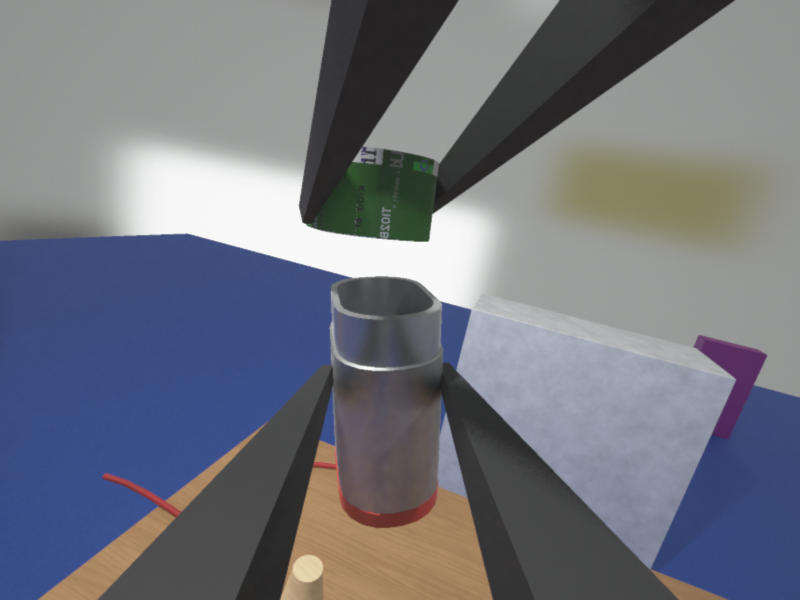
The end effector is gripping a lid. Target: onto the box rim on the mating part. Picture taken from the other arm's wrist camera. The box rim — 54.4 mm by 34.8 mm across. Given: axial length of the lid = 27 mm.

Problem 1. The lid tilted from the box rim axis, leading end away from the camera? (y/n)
No

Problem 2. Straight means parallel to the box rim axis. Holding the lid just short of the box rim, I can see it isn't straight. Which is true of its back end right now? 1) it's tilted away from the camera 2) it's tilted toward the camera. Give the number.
1

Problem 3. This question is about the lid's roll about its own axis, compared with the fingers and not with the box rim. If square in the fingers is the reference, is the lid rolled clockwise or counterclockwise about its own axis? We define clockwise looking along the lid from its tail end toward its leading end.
Clockwise

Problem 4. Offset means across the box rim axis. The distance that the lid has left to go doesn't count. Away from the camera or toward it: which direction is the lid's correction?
Toward the camera.

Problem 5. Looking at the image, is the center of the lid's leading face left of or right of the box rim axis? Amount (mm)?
Left, 6 mm

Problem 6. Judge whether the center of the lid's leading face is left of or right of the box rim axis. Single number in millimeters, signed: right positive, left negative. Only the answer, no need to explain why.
-6

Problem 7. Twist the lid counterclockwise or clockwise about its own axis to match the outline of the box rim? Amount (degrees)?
Clockwise, 12 degrees

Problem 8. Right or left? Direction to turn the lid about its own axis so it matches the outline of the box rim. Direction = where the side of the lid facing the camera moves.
Left

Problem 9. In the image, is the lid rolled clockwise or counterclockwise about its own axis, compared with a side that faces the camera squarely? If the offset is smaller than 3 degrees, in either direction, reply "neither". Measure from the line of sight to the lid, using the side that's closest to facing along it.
Counterclockwise

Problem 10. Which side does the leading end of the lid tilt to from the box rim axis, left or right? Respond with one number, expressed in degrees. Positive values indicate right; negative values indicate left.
-6

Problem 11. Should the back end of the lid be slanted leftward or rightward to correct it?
It should be slanted leftward.
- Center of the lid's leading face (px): (364, 233)
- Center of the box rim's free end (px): (382, 293)
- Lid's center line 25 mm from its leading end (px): (370, 166)
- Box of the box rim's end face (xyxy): [331, 276, 440, 319]
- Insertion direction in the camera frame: [-0.01, 0.96, 0.29]
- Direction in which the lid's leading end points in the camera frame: [-0.11, 0.97, 0.20]
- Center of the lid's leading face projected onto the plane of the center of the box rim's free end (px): (365, 279)
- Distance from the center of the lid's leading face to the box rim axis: 22 mm
